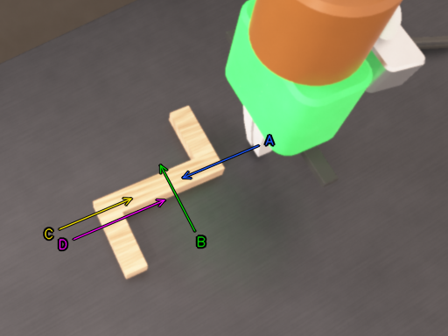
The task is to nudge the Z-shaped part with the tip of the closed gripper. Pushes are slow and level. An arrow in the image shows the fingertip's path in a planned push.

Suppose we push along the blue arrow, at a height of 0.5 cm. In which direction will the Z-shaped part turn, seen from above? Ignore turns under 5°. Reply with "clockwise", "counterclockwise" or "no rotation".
no rotation
